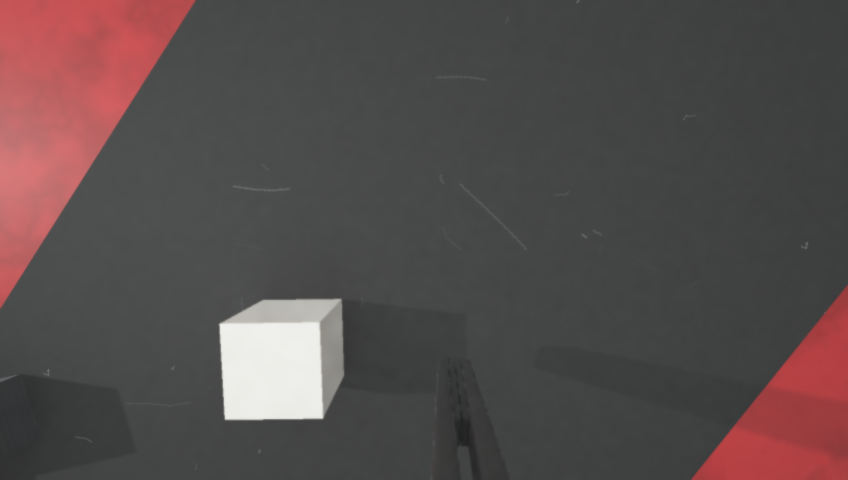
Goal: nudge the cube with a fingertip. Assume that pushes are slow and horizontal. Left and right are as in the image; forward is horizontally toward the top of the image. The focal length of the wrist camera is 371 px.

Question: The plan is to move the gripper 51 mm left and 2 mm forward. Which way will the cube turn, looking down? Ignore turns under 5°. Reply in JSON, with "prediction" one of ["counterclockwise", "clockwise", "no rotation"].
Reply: {"prediction": "no rotation"}

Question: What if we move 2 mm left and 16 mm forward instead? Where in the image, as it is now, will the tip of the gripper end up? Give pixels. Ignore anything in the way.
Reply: [447, 320]
